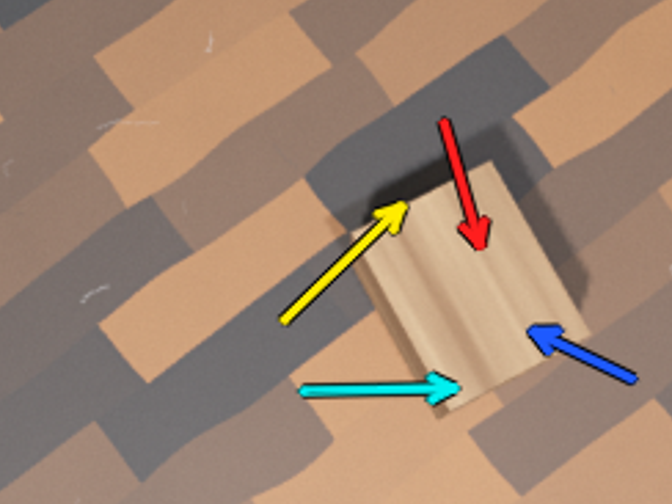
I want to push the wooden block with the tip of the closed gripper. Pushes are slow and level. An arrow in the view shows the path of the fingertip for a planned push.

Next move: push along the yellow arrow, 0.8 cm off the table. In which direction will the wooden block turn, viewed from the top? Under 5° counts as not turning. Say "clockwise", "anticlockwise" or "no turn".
clockwise
